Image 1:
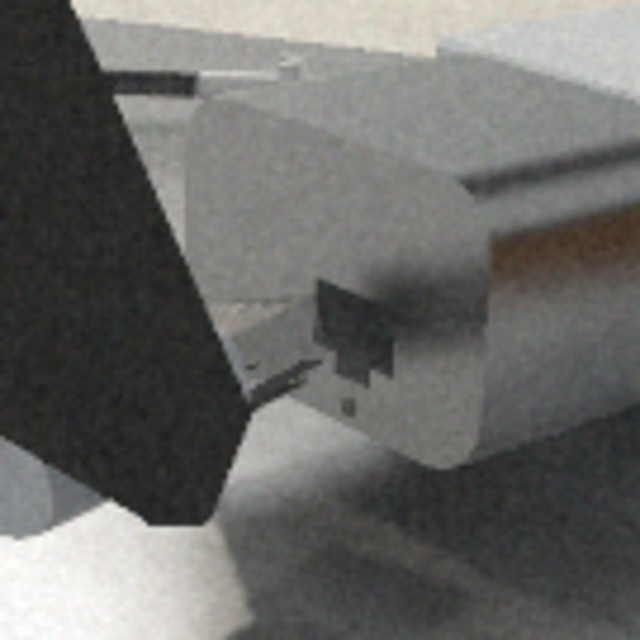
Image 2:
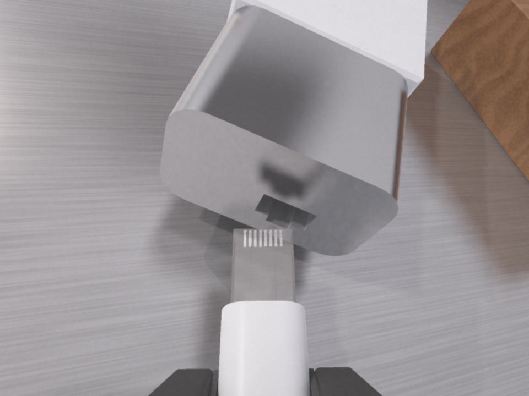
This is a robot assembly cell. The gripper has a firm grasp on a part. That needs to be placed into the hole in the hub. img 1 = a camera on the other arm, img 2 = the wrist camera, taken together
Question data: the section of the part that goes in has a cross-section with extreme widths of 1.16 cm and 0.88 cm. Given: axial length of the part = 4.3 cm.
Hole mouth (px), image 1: (353, 327)
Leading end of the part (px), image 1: (276, 329)
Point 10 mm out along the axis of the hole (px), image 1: (275, 348)
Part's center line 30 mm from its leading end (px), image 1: (84, 428)
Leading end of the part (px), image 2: (263, 234)
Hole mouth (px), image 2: (285, 213)
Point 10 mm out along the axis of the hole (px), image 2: (273, 252)
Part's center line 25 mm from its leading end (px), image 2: (263, 367)
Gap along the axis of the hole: 0.73 cm
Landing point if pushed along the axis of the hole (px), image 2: (272, 206)
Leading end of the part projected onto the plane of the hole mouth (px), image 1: (333, 314)
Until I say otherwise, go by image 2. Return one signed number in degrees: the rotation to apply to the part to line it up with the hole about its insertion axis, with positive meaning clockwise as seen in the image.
17
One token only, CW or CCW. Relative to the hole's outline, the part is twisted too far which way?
CCW
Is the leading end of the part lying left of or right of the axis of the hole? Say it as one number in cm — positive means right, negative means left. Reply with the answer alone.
-0.31
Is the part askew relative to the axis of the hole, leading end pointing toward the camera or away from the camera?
Toward
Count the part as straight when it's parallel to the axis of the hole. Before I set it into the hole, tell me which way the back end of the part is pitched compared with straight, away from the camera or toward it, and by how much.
Away from the camera by 4°
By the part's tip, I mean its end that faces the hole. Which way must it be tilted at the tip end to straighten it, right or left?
right
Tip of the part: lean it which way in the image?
Right
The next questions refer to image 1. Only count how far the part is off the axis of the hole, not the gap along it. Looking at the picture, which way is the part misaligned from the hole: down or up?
Up
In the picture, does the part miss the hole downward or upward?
It misses upward in the picture.
